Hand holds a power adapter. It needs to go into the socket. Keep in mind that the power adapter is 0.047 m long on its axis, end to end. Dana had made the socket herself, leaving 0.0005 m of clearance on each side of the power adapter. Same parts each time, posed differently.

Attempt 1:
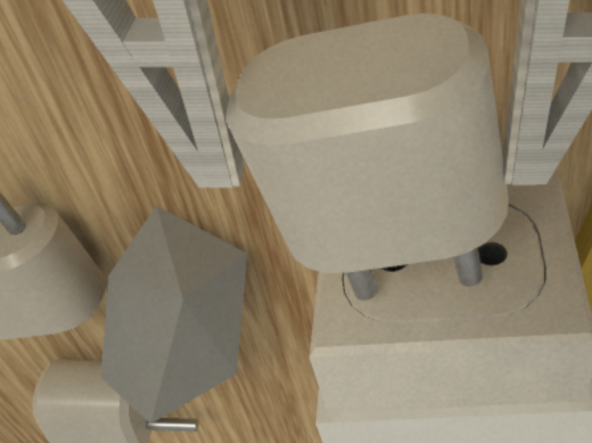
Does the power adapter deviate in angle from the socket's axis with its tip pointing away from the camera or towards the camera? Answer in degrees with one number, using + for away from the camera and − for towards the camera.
0.8
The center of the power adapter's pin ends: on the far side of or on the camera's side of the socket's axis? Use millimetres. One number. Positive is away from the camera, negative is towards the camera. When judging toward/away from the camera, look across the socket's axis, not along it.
-10.4
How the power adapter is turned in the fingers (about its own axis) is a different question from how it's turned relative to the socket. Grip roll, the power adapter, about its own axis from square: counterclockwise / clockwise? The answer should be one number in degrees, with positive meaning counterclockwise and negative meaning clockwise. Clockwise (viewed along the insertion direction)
0.2
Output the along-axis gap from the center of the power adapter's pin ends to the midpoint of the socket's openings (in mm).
4.3

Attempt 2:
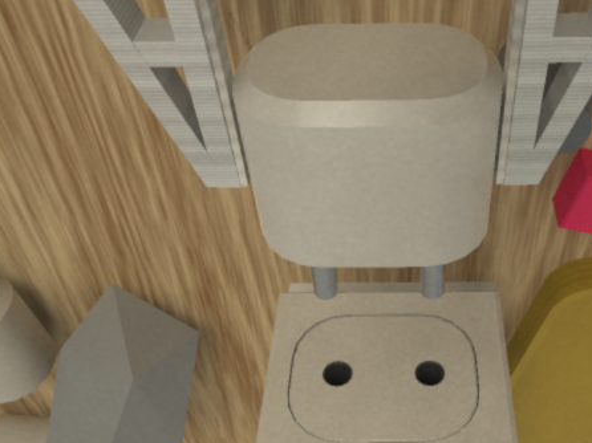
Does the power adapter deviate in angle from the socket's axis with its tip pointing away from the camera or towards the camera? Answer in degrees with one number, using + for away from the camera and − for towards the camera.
0.0
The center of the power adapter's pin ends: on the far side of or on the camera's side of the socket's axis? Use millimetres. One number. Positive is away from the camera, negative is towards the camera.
0.0
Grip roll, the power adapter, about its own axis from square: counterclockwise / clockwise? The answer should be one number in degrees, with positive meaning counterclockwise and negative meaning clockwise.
0.0
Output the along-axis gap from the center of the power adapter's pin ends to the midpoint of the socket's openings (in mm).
25.9

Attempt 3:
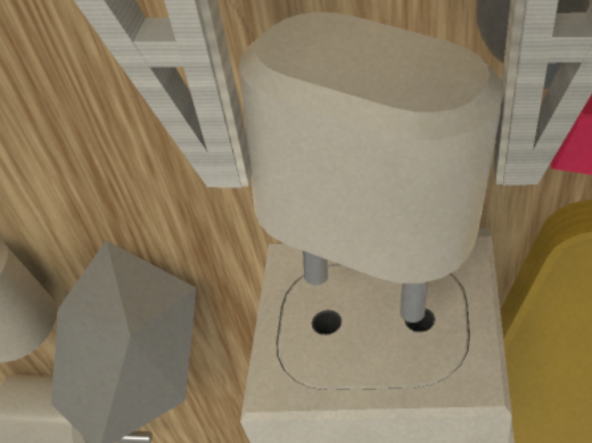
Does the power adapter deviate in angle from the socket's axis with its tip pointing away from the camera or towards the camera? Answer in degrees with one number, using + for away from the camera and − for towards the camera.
-4.0
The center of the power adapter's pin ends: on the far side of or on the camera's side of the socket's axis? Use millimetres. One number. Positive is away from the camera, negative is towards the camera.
-6.5
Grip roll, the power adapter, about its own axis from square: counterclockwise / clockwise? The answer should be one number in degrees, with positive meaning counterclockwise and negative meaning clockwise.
-23.7
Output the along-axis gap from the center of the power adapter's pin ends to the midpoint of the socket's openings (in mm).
17.3

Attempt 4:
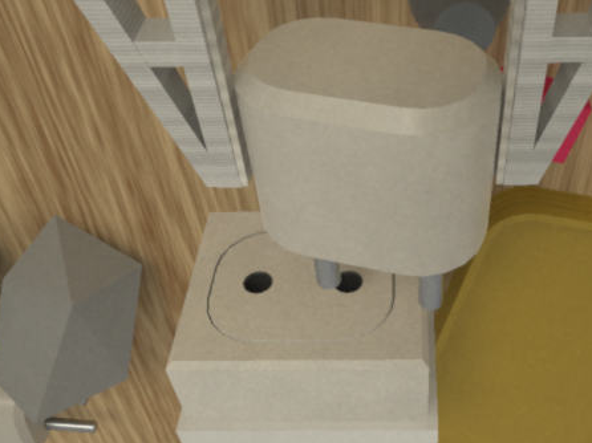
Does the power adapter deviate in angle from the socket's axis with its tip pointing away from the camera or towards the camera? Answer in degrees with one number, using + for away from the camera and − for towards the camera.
0.0
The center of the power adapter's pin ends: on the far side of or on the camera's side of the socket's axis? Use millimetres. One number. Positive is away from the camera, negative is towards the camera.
-17.9
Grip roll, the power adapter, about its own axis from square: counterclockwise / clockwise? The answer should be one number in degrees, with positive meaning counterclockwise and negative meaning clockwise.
-15.2
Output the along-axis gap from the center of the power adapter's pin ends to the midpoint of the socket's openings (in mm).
14.9

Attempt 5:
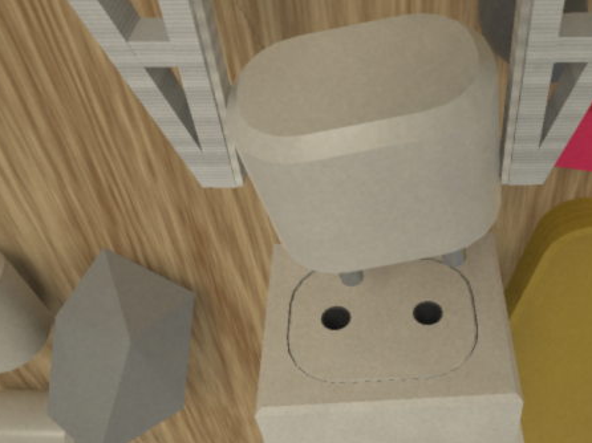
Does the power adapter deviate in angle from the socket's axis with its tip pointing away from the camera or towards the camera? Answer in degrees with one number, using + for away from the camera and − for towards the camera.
7.5
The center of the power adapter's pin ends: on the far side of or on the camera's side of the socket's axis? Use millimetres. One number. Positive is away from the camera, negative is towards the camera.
-3.7
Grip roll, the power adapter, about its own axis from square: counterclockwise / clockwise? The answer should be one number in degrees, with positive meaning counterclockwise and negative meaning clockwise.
7.9
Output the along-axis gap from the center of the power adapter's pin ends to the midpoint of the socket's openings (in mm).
18.9

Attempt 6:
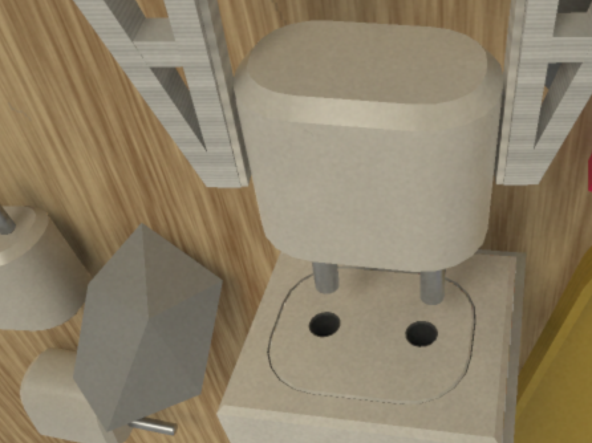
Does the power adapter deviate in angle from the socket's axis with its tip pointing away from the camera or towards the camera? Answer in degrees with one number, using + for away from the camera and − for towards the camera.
0.6
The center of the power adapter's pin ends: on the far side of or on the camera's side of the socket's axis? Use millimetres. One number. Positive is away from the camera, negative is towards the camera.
-0.7
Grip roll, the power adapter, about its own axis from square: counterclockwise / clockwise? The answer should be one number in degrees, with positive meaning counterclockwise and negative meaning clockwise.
-8.2
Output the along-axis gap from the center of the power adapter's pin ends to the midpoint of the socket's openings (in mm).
11.2

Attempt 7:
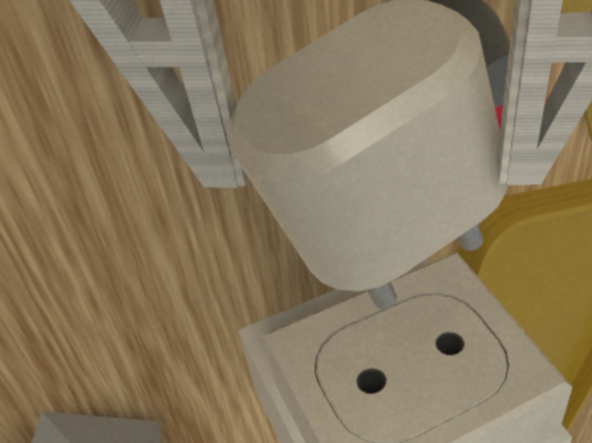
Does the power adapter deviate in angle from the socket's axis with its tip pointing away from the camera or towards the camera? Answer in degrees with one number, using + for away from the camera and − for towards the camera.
7.9
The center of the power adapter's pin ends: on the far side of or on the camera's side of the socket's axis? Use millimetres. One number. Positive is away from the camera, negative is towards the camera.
0.4
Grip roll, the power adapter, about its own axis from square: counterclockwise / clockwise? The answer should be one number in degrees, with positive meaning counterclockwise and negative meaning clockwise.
31.4
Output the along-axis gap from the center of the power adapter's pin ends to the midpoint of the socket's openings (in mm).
28.2

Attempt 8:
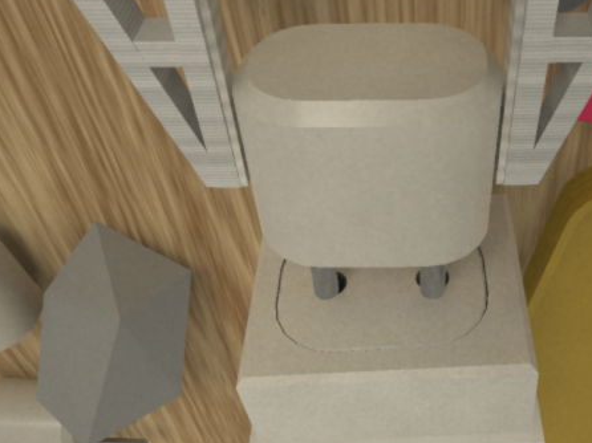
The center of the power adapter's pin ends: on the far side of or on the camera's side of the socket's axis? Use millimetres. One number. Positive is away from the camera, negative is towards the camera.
-4.2
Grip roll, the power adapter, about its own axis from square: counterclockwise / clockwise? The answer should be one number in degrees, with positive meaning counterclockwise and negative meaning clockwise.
0.0
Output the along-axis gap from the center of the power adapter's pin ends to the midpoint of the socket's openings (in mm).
1.8
